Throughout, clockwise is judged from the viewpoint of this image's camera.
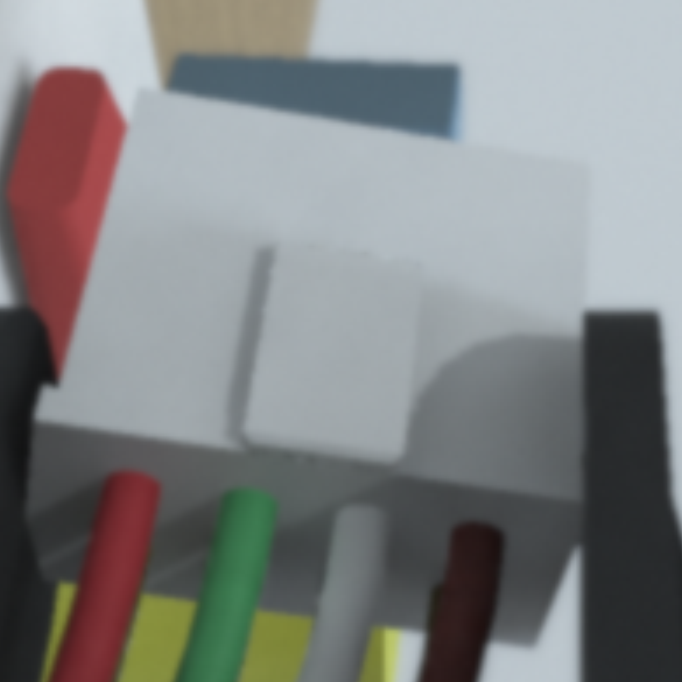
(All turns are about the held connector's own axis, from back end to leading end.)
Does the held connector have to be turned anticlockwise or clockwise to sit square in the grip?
Anticlockwise
